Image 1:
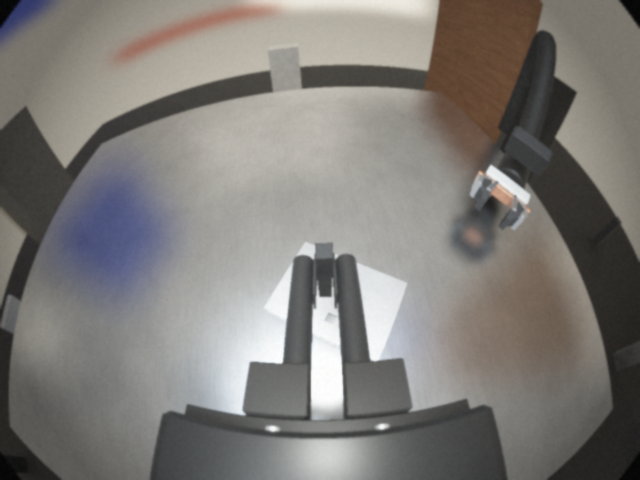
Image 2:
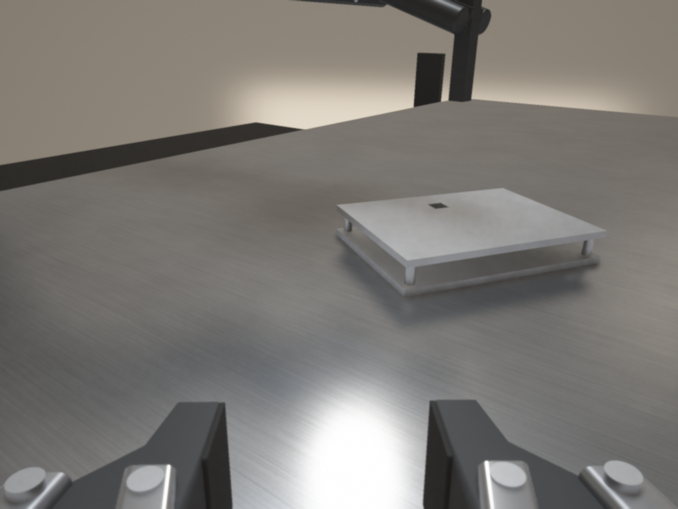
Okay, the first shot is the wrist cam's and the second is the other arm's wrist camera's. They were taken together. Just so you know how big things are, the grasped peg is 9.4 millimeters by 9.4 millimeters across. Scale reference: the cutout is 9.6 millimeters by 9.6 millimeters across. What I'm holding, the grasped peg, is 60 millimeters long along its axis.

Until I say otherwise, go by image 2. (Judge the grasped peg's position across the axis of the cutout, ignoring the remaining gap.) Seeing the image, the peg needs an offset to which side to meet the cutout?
The left

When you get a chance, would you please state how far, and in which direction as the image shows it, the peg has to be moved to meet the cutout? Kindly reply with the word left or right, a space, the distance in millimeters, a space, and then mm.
left 6.2 mm

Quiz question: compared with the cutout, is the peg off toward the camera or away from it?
Away from it

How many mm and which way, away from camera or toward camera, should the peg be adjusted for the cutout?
1.9 mm toward the camera.

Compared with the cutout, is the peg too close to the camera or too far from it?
Too far
